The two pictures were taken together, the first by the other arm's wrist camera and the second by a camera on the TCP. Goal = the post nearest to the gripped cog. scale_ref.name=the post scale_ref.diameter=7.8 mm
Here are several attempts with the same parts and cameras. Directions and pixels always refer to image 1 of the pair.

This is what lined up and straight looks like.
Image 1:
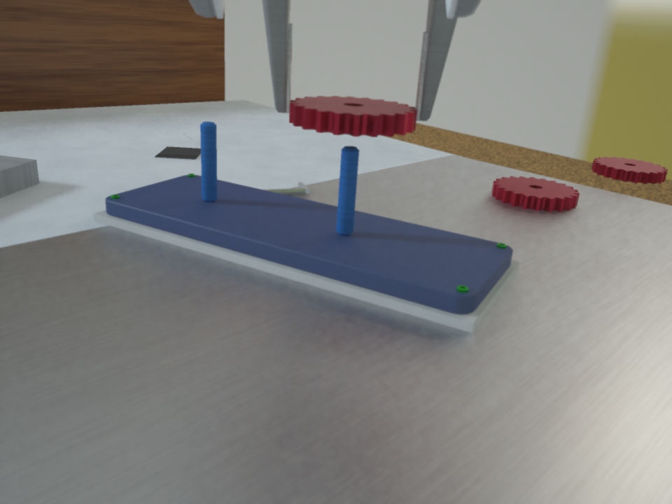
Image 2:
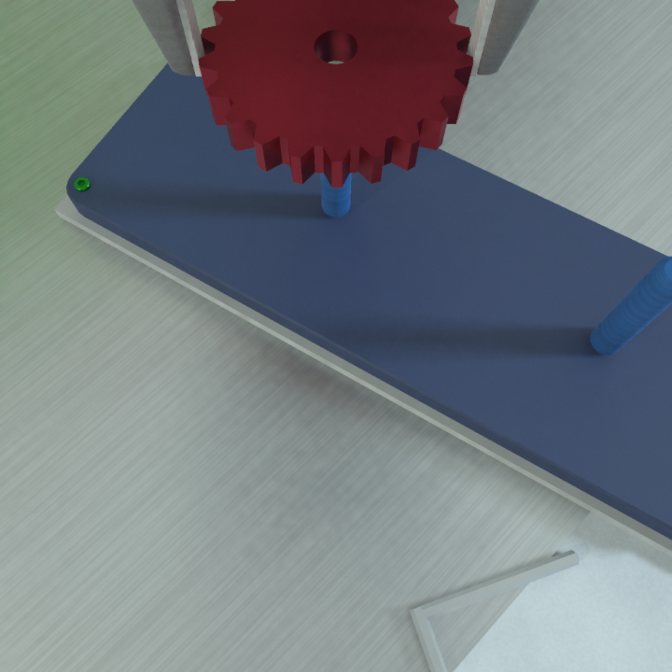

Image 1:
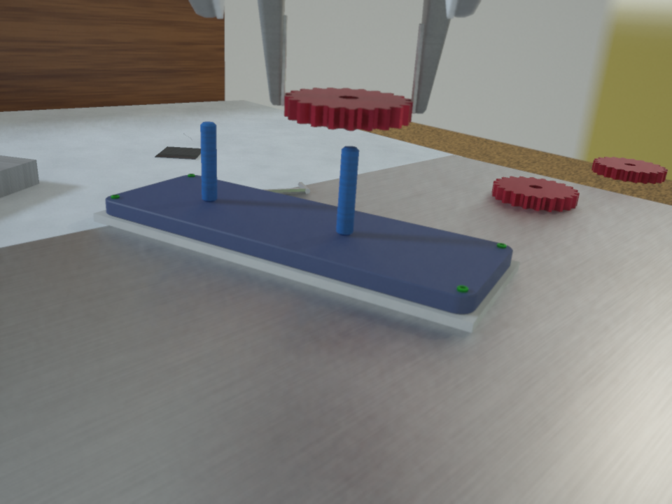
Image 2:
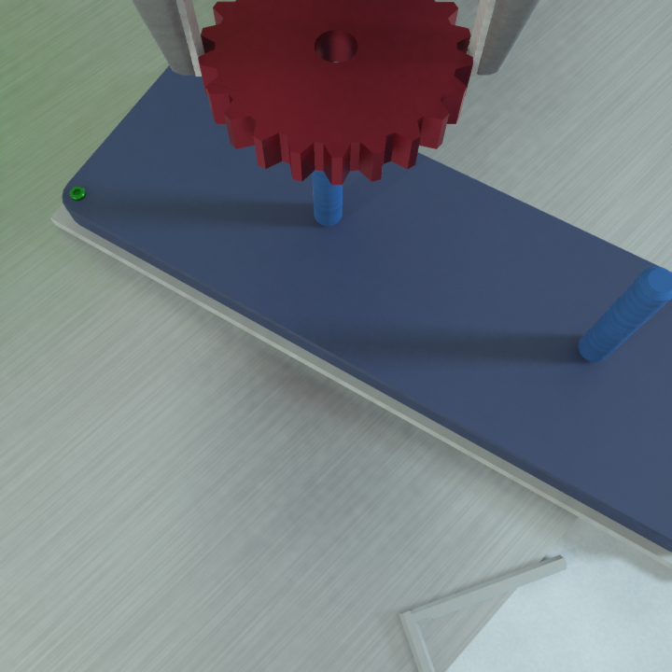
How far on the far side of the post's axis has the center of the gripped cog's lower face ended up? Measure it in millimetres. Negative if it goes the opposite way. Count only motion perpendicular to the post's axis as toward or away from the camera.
-0.7
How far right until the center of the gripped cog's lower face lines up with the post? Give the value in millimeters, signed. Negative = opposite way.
2.1
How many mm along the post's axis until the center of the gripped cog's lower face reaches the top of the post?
12.6 mm
